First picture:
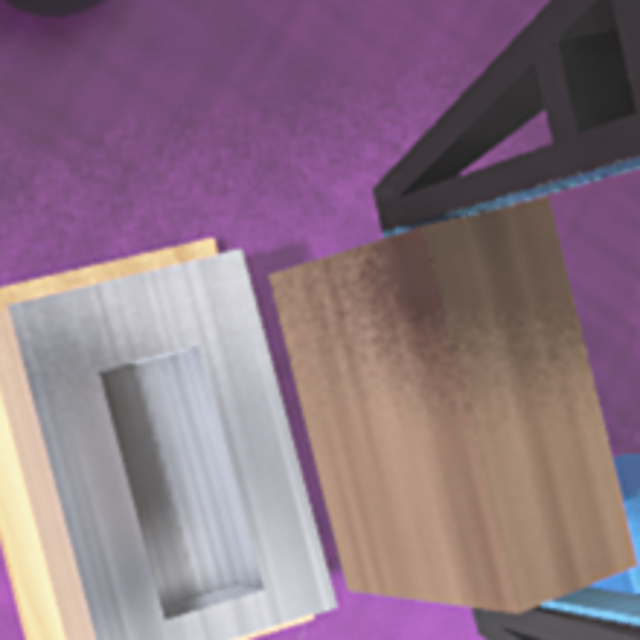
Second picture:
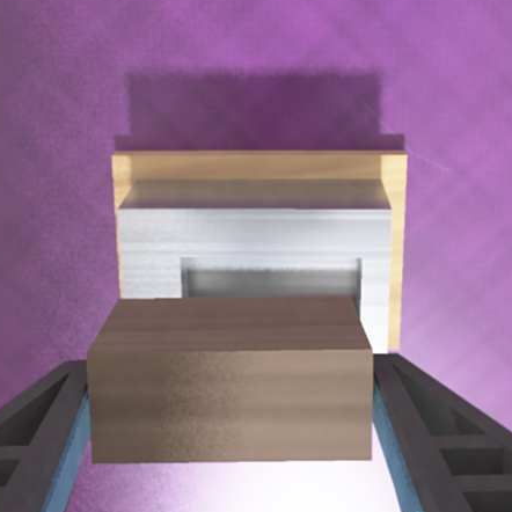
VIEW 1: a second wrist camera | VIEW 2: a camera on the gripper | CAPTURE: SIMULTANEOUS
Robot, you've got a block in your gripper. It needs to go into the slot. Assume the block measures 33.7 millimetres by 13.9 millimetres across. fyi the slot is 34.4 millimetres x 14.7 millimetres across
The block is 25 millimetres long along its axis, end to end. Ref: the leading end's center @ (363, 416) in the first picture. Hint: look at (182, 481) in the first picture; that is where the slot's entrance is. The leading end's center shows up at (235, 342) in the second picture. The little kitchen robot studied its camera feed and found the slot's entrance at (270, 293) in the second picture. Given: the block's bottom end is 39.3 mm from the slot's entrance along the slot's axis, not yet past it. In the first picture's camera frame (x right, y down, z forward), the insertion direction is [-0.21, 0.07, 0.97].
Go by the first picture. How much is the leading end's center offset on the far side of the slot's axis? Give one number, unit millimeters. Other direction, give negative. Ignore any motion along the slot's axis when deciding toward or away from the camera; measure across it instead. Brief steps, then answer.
The first picture: leading end at (363, 416), slot at (182, 481)
The second picture: leading end at (235, 342), slot at (270, 293)
Let g be the gap along the axis, d the offset away from the first picture's camera, and s the offset downward in the first picture
s ≈ -5.5 mm
In the first picture it looks 19.2 mm out along the axis: 0.31 g + 0.95 d + 0.05 s = 19.2
In the second picture it looks 7.6 mm out along the axis: 0.39 g - 0.92 d + 0.09 s = 7.6
Solving: g = 39.1 mm, d = 7.8 mm
So: 7.8
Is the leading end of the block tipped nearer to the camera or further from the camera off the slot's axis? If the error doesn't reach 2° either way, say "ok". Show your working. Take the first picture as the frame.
Leading end at (363, 416)
20 mm back along its center line: (493, 404)
If it were straight, that would be at (464, 402)
The difference has a component of 29.7 px further from the camera
At about 10.07 px/mm, that's 29.7 / 10.07 = 2.9 mm
Its rear end leans asin(2.9 / 20) = 8° that way, so its leading end points nearer to the camera
So: nearer
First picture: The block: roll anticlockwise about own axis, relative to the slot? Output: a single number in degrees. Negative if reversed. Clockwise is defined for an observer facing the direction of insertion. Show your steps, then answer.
Across its leading end, its midline runs from (324, 261) to (401, 571)
Matched to the slot, that would run from (325, 261) to (400, 571)
So it's rolled about 0°
So: 0
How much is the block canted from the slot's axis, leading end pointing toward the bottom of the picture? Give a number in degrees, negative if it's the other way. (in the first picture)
-1
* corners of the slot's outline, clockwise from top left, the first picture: (98, 370), (199, 344), (264, 589), (164, 620)
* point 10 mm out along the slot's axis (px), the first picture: (206, 480)
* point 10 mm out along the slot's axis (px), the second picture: (269, 314)
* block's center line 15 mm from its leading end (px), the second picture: (232, 378)
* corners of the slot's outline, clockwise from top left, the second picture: (179, 257), (362, 257), (360, 329), (182, 327)
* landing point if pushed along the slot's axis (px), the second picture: (248, 251)
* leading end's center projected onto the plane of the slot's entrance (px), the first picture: (232, 435)
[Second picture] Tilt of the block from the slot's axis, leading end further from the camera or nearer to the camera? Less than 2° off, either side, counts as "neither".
further
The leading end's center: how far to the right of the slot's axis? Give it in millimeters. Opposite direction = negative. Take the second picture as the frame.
-5.0
